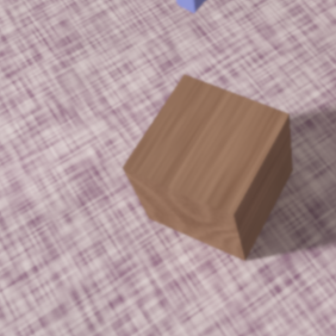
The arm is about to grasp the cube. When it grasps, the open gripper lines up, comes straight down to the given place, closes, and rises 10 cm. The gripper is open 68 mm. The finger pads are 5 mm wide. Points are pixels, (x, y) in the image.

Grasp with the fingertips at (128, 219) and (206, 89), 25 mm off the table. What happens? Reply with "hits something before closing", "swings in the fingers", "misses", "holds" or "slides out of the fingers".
holds
